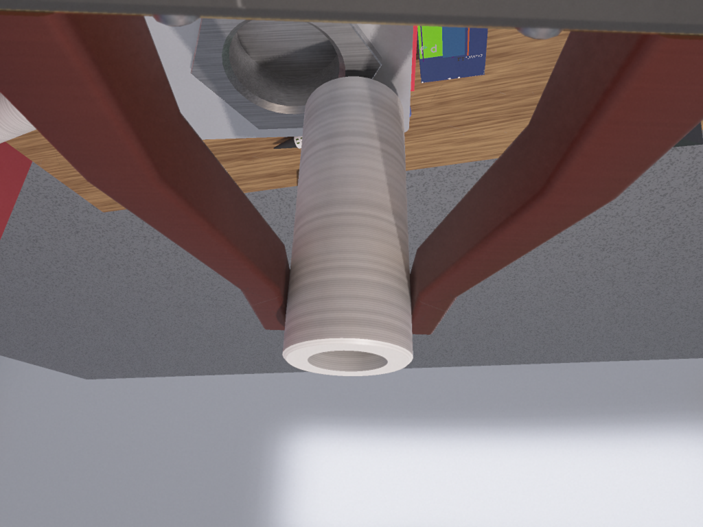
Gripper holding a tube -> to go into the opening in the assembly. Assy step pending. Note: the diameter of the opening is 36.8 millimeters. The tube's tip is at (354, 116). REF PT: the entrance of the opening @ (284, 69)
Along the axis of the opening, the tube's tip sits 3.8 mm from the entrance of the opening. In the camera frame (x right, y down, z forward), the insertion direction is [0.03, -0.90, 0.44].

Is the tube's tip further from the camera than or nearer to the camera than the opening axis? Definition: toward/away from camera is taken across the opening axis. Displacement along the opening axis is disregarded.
Further

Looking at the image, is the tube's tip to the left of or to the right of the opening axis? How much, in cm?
2.53 cm right

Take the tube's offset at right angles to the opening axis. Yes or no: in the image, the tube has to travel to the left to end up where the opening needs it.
Yes

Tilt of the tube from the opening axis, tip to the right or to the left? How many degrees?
0°
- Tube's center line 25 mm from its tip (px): (352, 171)
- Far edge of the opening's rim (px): (285, 109)
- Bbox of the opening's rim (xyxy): [228, 19, 339, 110]
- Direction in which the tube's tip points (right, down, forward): [0.02, -0.89, 0.45]
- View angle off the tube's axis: 46°
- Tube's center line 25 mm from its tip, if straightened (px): (352, 172)
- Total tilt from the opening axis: 1°
